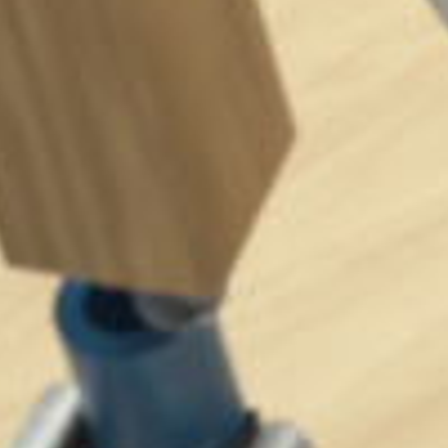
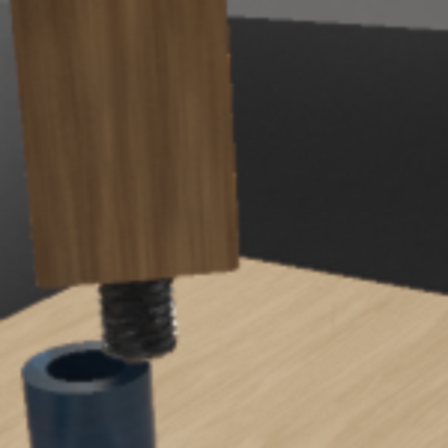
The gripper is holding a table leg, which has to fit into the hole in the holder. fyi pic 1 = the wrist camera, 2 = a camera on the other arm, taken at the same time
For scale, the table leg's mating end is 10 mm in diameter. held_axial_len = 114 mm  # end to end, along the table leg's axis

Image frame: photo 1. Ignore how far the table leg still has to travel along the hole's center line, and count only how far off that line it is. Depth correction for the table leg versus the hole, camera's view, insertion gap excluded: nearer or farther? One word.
farther
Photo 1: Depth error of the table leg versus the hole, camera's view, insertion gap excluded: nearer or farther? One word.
nearer
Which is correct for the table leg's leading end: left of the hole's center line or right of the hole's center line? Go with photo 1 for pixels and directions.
right
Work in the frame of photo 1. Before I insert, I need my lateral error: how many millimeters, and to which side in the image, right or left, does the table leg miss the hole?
5.5 mm, right
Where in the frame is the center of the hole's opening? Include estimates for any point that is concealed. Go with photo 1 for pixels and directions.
(128, 296)
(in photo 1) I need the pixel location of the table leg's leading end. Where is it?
(184, 295)
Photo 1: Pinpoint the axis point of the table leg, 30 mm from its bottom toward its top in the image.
(111, 64)
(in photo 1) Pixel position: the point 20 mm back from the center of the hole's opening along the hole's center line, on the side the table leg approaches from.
(80, 148)
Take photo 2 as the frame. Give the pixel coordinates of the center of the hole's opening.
(86, 365)
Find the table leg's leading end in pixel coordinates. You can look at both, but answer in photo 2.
(140, 348)
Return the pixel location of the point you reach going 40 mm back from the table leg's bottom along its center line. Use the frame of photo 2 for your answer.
(116, 28)
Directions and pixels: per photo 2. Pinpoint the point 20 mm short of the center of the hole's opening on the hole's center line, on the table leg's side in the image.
(72, 216)
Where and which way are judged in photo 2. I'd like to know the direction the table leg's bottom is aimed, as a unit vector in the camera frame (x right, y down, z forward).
[0.07, 0.89, 0.45]
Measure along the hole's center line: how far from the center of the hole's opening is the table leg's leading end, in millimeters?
1.9 mm
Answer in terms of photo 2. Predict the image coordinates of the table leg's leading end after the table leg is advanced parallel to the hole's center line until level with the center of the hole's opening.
(141, 362)
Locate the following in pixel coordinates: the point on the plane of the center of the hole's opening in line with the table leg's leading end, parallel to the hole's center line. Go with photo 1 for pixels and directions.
(188, 309)
